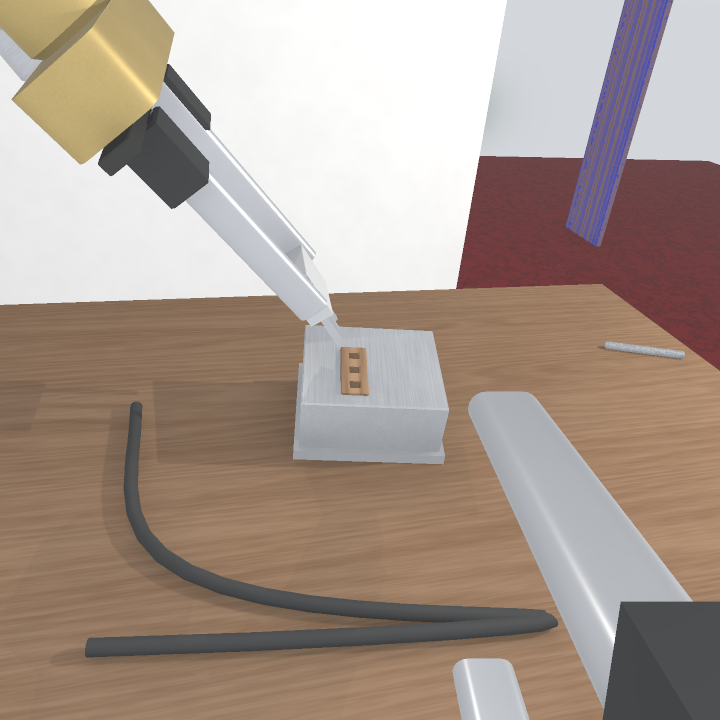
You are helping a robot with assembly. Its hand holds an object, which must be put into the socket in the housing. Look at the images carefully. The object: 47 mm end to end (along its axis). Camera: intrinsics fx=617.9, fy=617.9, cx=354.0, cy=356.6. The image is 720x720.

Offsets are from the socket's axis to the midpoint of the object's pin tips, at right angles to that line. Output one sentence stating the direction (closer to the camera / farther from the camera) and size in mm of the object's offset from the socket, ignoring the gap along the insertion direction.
The object is 18 mm farther from the camera.
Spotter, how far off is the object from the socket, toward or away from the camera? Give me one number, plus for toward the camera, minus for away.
-18 mm
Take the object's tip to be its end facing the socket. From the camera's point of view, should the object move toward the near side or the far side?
Toward the near side.
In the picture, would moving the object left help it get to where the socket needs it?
No
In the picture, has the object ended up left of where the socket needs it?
Yes
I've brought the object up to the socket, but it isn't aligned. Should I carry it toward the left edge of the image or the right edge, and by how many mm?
The right edge, 11 mm
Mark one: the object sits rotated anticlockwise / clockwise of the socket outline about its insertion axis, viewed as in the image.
anticlockwise
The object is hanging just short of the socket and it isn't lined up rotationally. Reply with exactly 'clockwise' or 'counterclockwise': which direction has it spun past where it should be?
counterclockwise
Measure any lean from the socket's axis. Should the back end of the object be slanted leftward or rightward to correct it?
It should be slanted rightward.
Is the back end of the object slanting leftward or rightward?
It slants leftward.
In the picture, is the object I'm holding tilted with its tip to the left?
No
